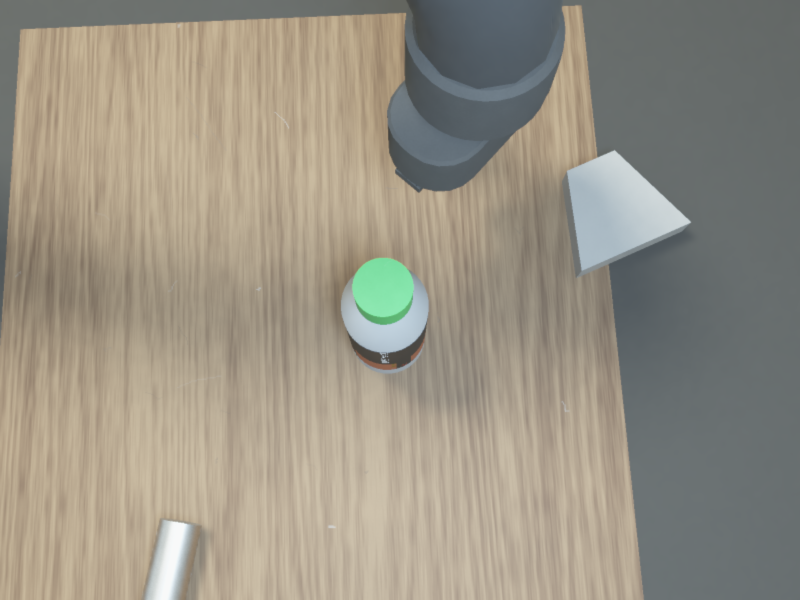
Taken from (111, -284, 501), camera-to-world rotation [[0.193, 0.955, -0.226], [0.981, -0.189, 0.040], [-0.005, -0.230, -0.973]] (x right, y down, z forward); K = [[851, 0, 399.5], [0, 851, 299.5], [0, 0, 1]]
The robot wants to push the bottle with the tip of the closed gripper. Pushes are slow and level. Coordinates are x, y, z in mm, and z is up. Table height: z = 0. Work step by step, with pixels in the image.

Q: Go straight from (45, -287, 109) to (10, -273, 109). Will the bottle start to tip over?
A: Center of mass: (386, 318)
Path: (369, 360) to (385, 284)
The push is 109 mm up, and the edge of the base is 22 mm past the center of mass.
Tipping takes table friction over about 0.2, and most tables have more.
Answer: Yes.
